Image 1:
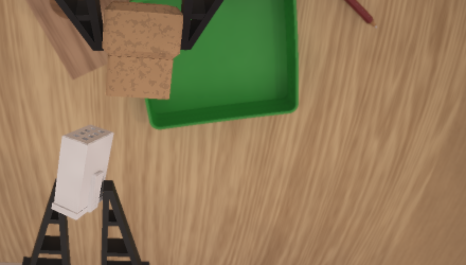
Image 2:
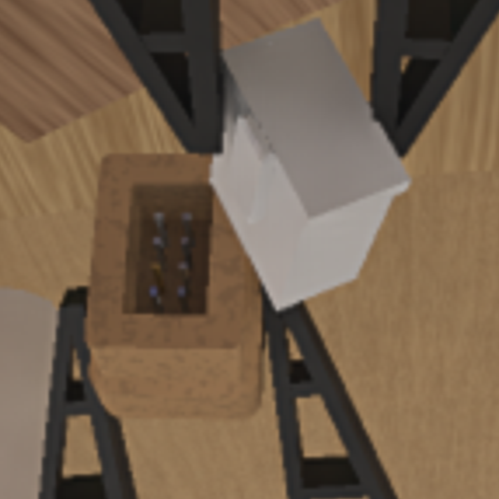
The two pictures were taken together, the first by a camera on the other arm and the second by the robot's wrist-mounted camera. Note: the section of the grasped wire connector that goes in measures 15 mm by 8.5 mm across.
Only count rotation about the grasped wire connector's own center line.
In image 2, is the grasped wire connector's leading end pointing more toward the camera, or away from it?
Away

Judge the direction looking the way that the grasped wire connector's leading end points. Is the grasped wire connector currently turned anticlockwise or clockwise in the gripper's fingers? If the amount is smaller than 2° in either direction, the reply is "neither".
Anticlockwise

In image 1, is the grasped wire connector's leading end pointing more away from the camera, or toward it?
Toward
